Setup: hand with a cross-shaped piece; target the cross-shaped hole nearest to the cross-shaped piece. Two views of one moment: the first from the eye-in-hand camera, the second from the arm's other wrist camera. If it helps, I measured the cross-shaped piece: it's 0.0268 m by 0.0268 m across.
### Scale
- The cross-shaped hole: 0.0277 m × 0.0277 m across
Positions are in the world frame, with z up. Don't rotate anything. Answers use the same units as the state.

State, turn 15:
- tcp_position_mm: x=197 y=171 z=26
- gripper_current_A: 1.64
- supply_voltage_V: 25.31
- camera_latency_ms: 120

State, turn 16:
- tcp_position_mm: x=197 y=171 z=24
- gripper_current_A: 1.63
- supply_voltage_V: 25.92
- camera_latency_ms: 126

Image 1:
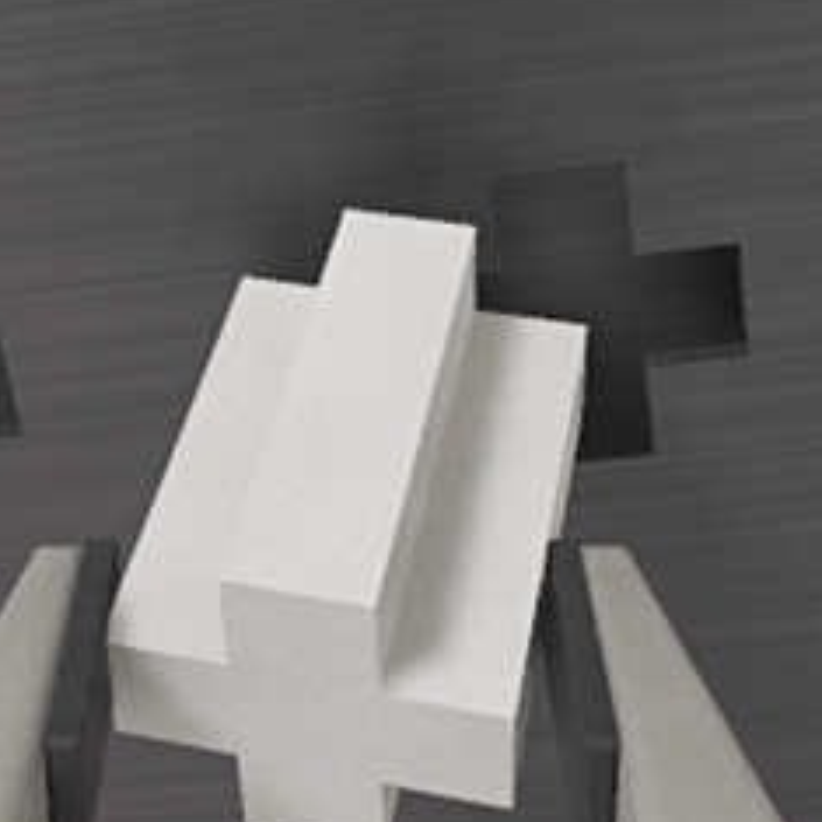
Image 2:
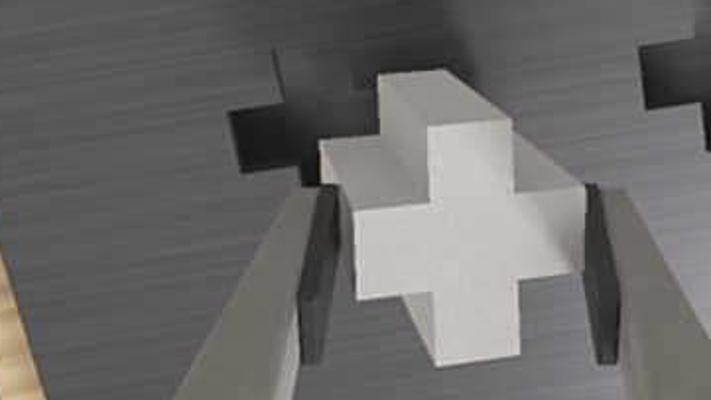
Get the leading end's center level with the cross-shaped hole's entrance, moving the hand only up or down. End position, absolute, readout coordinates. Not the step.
x=197 y=171 z=16

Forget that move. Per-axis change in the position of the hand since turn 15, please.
x=0 y=0 z=-2

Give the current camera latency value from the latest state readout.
126 ms

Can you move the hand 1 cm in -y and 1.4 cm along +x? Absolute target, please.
x=211 y=161 z=24
